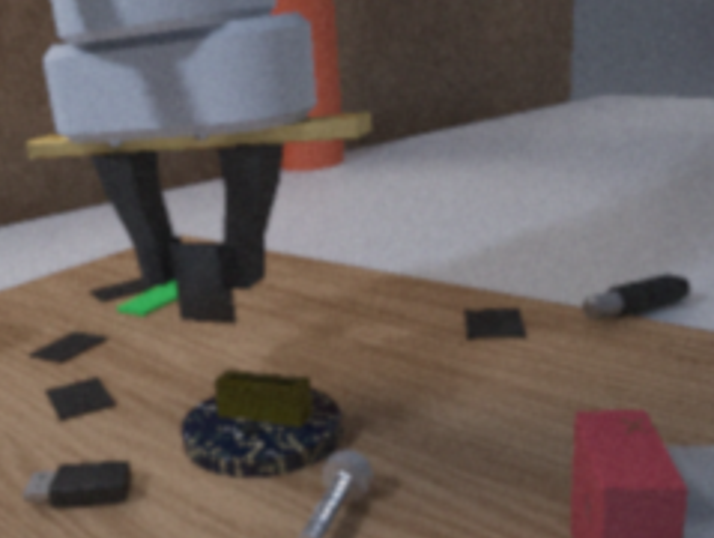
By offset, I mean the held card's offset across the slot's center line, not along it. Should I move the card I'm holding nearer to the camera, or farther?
I should move it nearer.

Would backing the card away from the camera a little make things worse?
Yes

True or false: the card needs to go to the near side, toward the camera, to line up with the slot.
True

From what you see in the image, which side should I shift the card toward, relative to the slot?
The right

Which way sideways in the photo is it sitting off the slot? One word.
left
